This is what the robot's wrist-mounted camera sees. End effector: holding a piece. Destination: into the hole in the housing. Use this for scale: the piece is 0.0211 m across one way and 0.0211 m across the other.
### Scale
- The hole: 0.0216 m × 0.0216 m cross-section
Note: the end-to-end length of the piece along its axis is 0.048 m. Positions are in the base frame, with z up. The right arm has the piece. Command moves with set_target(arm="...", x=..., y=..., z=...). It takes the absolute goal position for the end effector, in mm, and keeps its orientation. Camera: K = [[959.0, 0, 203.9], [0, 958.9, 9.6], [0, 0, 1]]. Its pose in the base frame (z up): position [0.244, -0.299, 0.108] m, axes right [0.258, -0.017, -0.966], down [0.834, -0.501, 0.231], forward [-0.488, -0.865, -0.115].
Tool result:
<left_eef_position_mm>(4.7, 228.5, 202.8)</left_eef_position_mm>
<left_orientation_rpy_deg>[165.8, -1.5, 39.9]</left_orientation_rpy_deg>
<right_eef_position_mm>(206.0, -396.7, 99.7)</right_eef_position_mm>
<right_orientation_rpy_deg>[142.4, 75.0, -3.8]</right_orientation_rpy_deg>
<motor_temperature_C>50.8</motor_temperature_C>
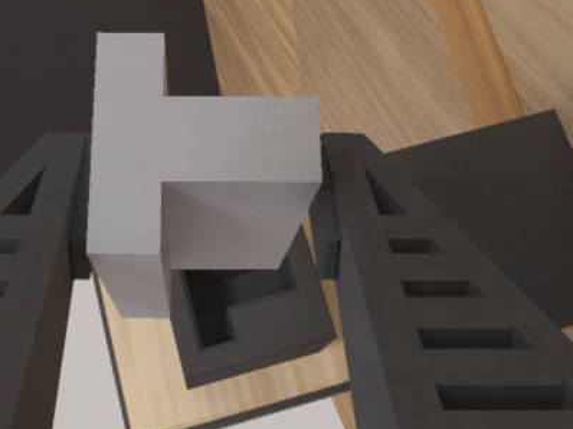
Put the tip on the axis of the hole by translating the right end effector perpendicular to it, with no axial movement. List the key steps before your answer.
Now at (206.0, -396.7, 99.7)
Move by (-2.9, 0.3, -9.4)
x: 206.0 - 2.9 = 203.1
y: -396.7 + 0.3 = -396.4
z: 99.7 - 9.4 = 90.3
Answer: set_target(arm="right", x=203.1, y=-396.4, z=90.3)
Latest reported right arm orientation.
[142.4, 75.0, -3.8]
